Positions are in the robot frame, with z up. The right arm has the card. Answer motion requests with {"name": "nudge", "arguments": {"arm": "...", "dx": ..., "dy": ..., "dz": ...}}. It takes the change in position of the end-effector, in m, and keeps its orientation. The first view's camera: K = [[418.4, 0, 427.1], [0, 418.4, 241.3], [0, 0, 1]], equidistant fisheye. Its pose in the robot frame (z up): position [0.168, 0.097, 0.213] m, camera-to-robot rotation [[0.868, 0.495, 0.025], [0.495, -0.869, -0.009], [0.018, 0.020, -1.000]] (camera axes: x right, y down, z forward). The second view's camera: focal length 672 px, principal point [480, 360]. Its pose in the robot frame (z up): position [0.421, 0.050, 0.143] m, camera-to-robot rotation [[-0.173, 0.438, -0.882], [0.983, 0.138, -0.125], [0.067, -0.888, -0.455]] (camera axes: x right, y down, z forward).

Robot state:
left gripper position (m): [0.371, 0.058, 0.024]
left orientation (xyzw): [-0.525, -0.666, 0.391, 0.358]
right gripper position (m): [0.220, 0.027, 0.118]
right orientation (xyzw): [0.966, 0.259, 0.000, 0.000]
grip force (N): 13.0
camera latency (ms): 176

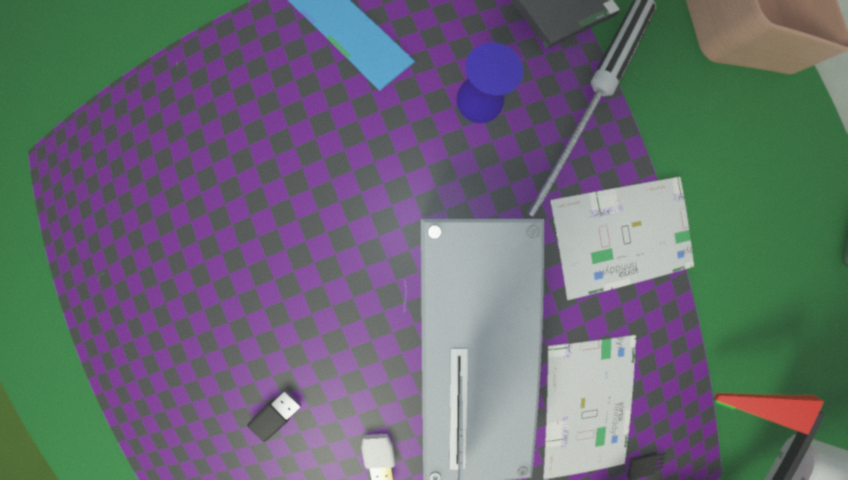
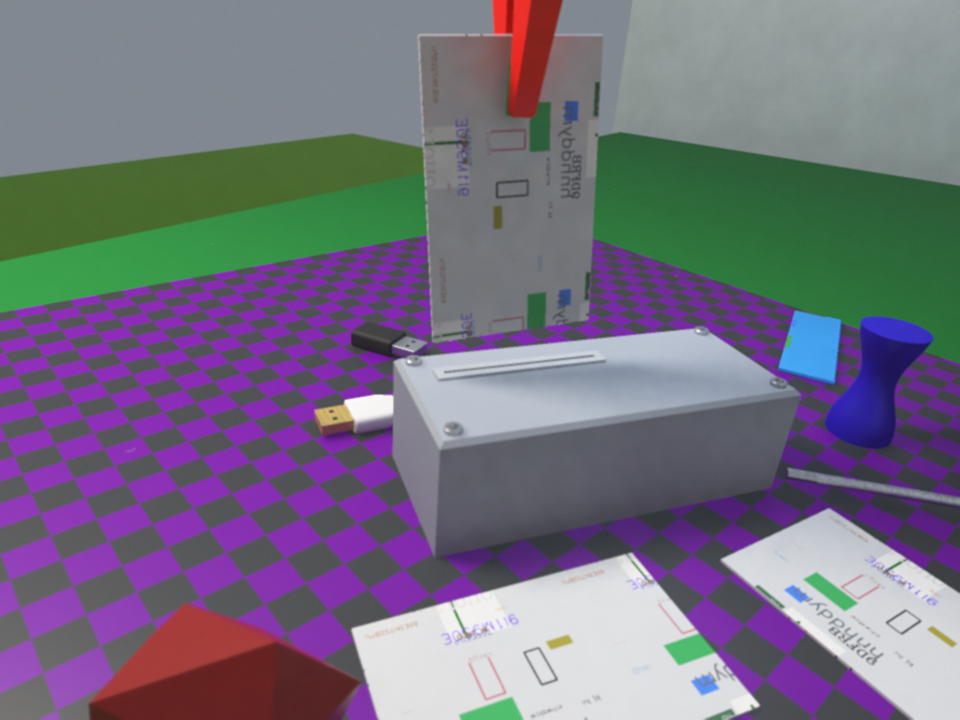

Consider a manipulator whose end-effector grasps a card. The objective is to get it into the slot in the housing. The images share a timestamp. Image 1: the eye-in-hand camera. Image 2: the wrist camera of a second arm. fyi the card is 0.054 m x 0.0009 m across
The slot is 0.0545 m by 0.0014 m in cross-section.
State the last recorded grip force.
13.0 N
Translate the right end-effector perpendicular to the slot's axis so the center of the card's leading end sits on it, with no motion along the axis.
{"name": "nudge", "arguments": {"arm": "right", "dx": -0.002, "dy": 0.004, "dz": 0.000}}
